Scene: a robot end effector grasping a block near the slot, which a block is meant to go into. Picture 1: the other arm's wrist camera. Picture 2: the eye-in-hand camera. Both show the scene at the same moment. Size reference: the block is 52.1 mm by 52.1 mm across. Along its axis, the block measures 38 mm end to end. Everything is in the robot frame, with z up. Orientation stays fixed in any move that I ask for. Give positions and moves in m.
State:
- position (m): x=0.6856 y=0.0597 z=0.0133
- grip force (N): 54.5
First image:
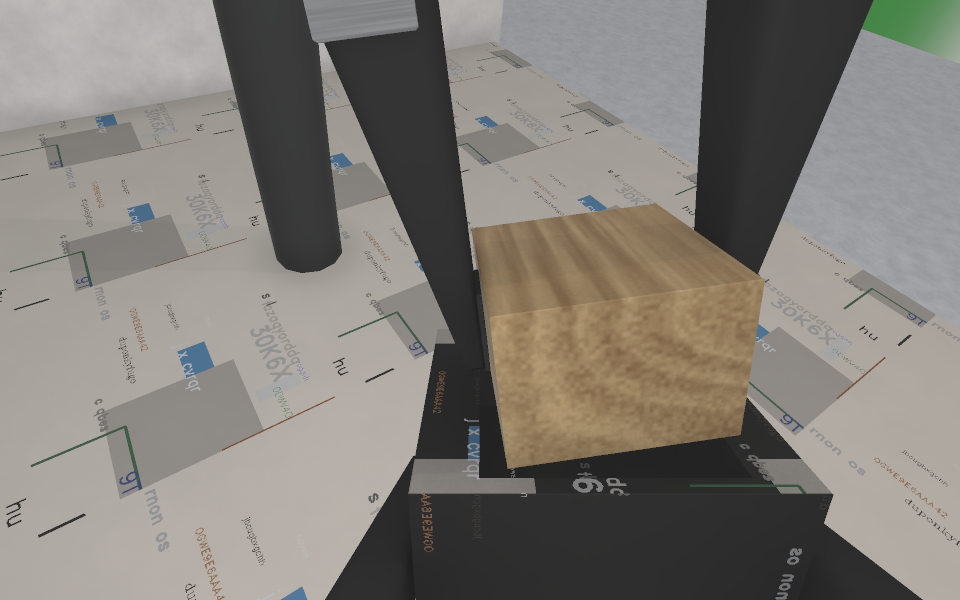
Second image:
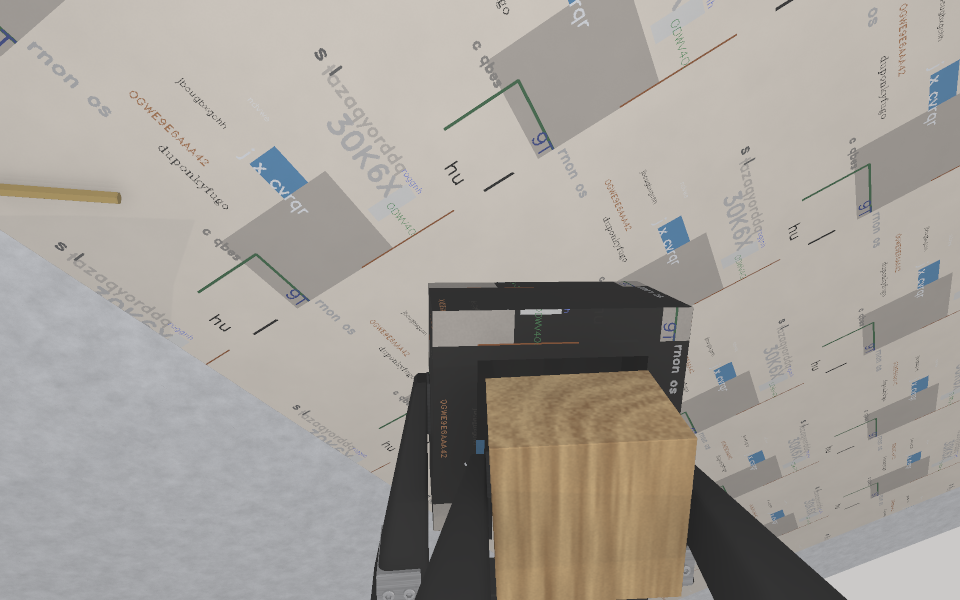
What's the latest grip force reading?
54.5 N
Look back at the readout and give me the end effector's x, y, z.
x=0.6856 y=0.0597 z=0.0133
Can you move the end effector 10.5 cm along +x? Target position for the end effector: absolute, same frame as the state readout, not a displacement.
x=0.7906 y=0.0597 z=0.0133
